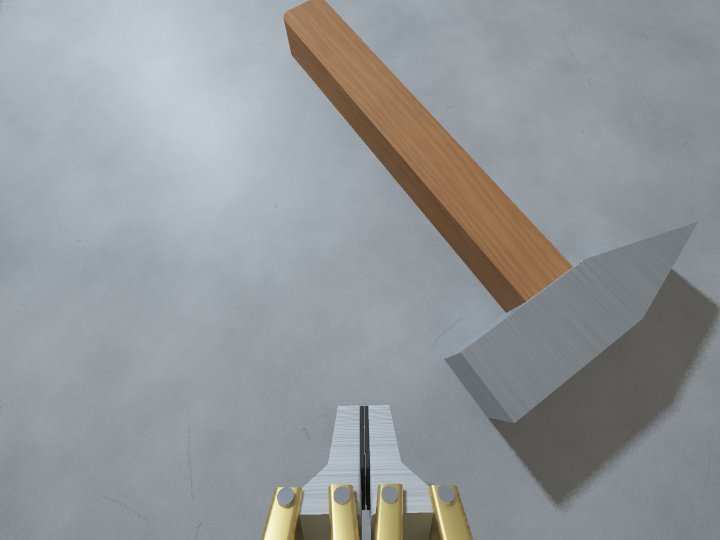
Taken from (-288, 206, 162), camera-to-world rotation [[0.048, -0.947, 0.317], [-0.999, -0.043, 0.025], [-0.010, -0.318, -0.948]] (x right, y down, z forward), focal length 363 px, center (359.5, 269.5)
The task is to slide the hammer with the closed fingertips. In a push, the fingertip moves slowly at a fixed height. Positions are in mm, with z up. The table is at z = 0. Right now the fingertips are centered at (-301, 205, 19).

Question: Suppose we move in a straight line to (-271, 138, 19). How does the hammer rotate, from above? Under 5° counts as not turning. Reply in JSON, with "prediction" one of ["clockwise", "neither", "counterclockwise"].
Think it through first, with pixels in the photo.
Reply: The push goes from (364, 427) to (542, 353).
In the photo, it goes mostly right.
The center of mass is at (540, 299). Projected to the push's height, it's at (546, 296).
The push's line passes below the center of mass.
Pushing right, below the center of mass, turns it counterclockwise.
Answer: {"prediction": "counterclockwise"}

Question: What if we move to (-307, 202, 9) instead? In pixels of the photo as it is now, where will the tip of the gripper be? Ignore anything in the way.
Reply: (370, 443)

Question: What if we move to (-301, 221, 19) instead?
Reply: (320, 425)
